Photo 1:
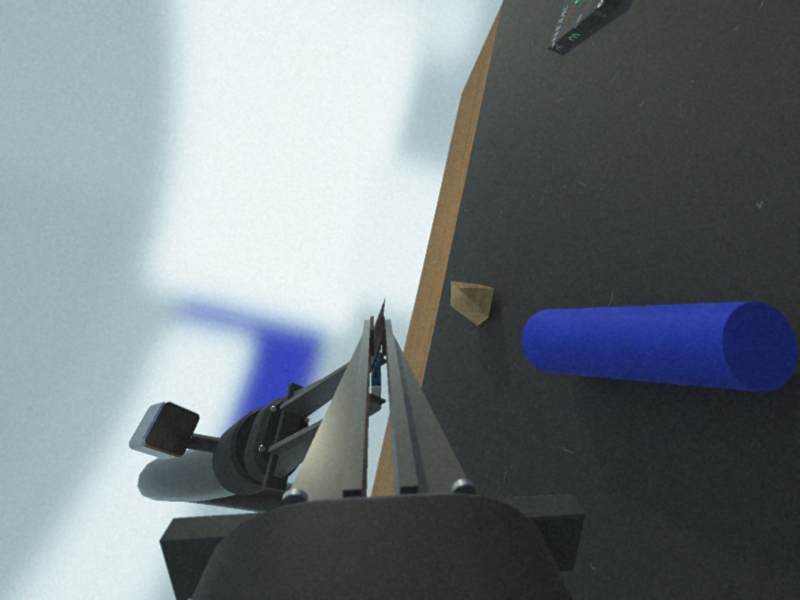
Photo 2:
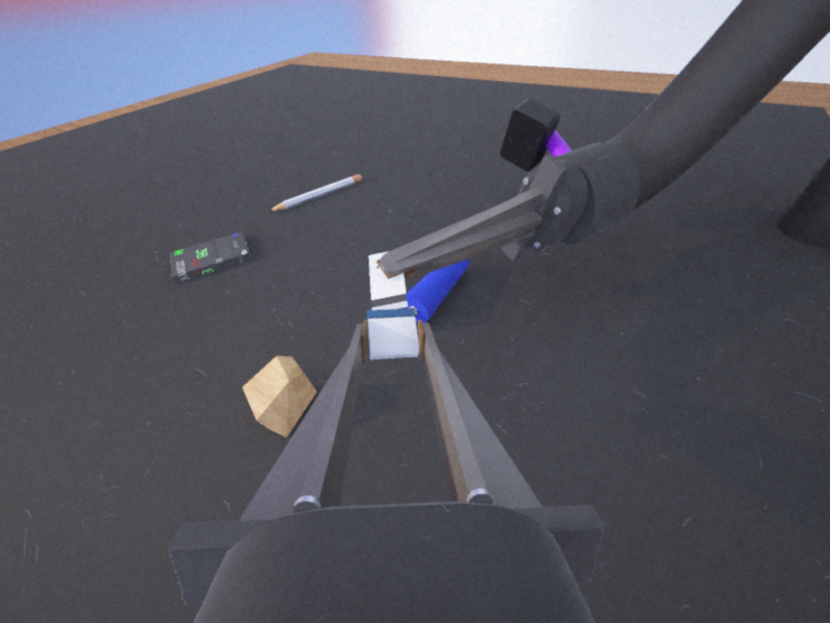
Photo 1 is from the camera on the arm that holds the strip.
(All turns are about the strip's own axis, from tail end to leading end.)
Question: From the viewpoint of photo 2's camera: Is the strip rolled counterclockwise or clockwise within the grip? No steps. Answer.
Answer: counterclockwise
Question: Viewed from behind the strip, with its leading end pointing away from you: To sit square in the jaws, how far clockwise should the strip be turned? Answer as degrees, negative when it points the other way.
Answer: -16
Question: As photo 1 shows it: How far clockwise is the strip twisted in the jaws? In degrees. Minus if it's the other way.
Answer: 16
